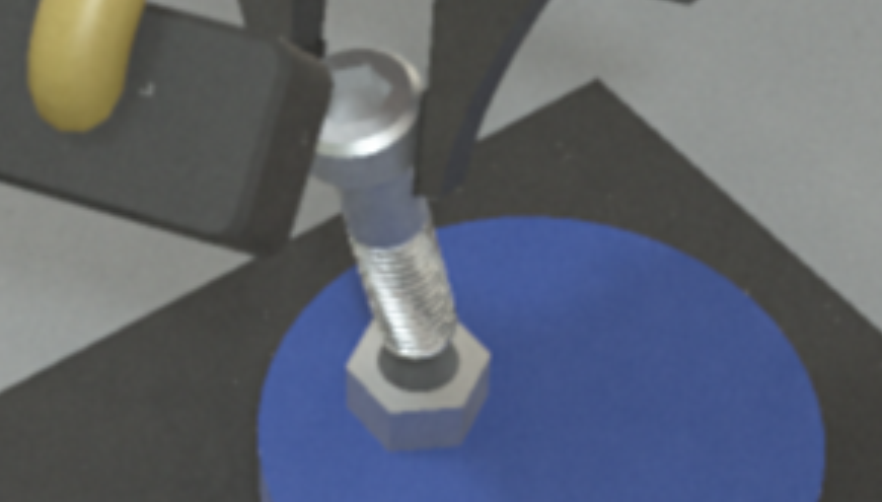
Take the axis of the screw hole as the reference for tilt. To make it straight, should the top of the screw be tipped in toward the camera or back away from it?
It should be tipped 6 degrees back away from the camera.

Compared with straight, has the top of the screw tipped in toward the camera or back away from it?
It has tipped 6 degrees in toward the camera.

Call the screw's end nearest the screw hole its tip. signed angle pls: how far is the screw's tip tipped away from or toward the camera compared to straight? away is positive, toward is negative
+6°

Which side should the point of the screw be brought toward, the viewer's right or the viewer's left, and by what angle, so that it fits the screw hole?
The viewer's left, 10°

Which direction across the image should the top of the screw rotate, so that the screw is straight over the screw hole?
Right

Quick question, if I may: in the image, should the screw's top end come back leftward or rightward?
It should come back 10° rightward.
